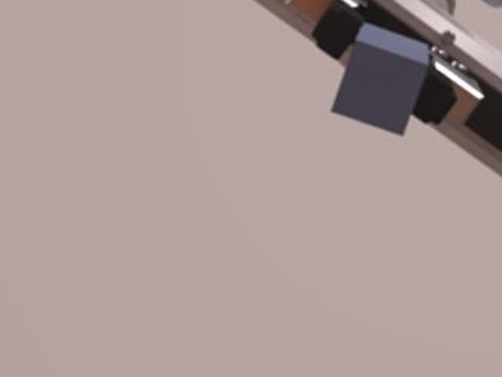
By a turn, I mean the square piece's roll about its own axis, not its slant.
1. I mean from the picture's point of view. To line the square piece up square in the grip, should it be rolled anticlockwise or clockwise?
Clockwise
